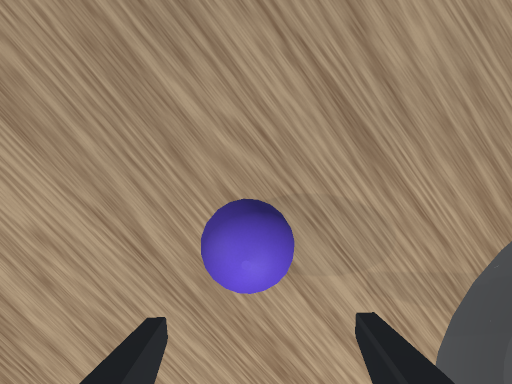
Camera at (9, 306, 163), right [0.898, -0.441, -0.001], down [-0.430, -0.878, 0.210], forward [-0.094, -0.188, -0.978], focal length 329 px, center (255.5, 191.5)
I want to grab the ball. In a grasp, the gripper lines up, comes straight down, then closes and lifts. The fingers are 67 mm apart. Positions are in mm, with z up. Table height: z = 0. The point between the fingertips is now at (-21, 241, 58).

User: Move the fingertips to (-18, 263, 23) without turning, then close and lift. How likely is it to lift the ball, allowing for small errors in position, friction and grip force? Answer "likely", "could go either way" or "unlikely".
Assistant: likely

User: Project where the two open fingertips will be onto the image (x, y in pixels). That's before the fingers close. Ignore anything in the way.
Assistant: (171, 237) and (320, 233)

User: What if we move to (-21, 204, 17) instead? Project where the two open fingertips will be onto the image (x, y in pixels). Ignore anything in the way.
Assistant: (225, 337) and (360, 334)

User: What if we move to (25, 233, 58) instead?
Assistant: (294, 295) and (487, 291)
